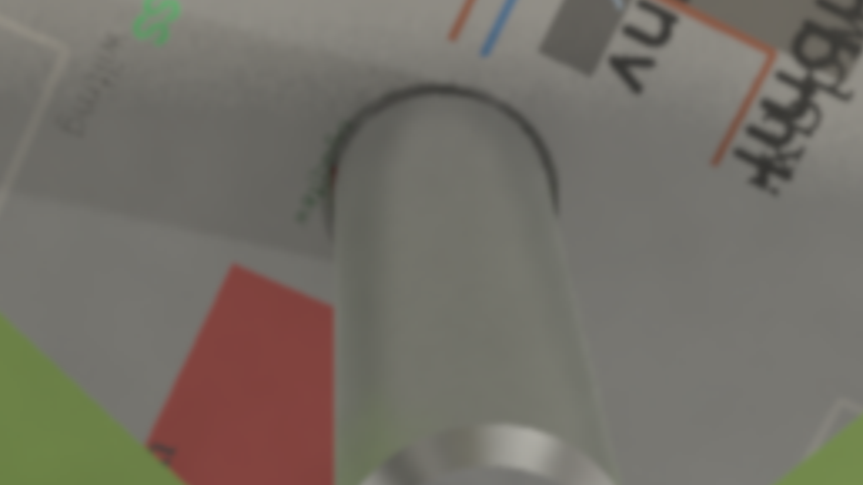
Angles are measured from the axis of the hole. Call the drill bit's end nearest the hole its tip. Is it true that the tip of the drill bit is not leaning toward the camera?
No

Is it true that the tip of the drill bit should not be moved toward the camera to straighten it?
Yes

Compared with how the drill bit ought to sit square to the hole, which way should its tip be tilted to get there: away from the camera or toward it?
Away from the camera

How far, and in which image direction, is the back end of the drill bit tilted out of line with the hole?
3° to the right

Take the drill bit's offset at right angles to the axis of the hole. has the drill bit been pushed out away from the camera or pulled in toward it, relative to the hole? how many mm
pulled in toward the camera, 1 mm
